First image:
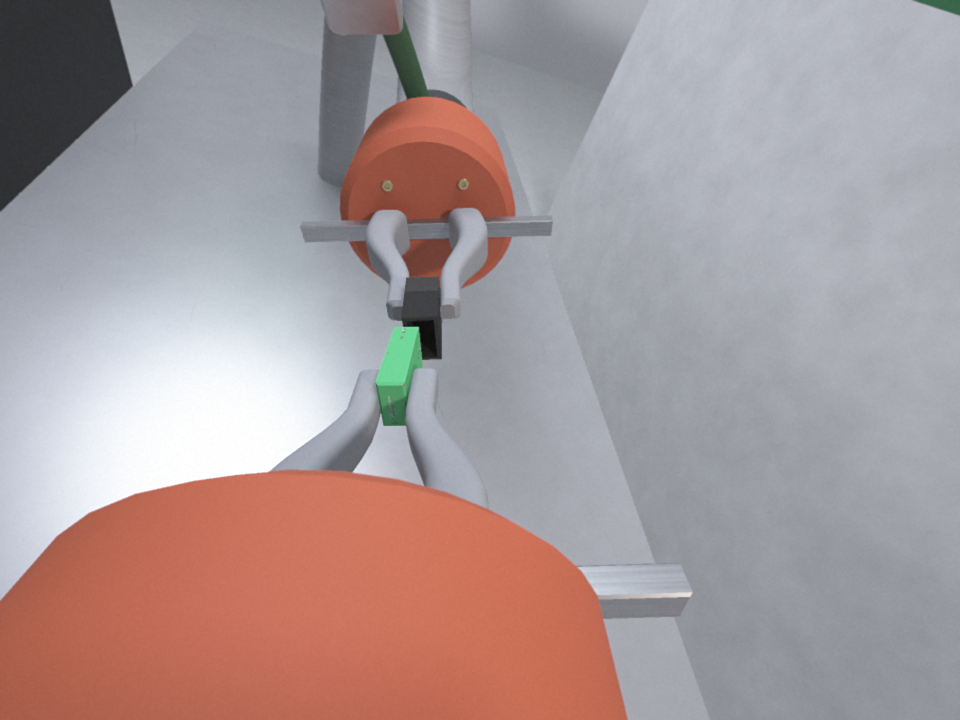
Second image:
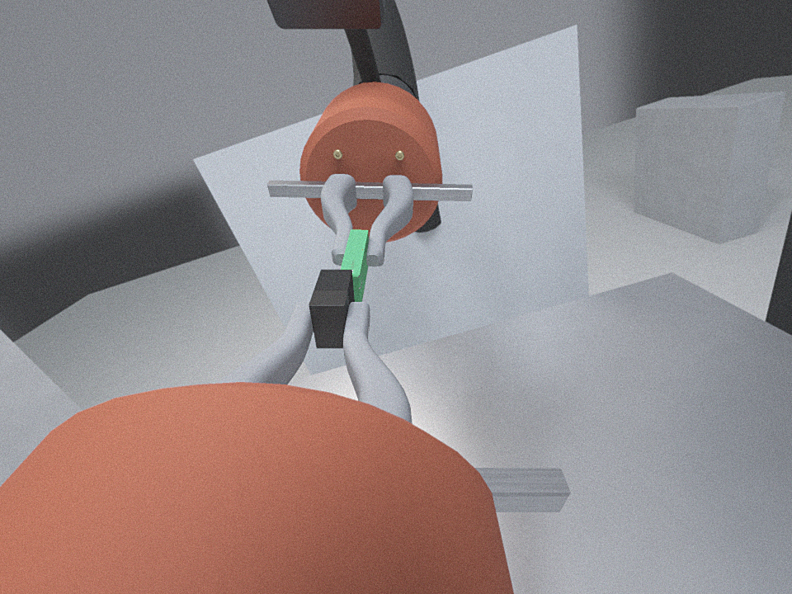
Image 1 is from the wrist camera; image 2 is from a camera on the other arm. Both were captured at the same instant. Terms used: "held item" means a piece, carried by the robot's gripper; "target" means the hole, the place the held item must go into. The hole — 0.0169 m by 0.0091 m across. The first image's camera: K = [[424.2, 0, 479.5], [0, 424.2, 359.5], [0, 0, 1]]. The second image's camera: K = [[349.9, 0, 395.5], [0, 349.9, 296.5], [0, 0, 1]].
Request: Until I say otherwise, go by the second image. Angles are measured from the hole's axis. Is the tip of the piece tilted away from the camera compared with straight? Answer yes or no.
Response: yes
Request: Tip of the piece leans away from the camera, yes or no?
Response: Yes
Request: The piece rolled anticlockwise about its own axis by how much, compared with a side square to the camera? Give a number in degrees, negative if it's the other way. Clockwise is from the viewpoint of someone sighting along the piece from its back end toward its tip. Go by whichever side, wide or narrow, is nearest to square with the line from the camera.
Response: -14
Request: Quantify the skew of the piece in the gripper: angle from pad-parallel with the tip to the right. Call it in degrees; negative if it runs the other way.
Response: -1
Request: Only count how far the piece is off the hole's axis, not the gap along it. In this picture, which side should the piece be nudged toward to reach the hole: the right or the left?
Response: It should be nudged toward the left.
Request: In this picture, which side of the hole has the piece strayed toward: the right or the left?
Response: It has strayed toward the right.
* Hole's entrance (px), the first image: [422, 339]
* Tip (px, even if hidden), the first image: [409, 346]
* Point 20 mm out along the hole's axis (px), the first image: [419, 382]
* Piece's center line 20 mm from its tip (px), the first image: [400, 381]
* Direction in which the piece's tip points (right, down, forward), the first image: [0.00, -0.55, 0.83]
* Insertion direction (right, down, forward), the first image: [-0.06, -0.69, 0.72]
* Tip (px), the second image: [350, 289]
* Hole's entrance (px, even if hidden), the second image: [339, 290]
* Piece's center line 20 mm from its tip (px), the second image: [357, 258]
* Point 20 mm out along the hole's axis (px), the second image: [344, 265]
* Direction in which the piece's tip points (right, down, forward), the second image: [-0.06, 0.71, -0.70]
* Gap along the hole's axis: 1.9 mm
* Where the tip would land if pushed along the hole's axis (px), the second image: [350, 292]
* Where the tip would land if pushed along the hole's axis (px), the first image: [409, 342]
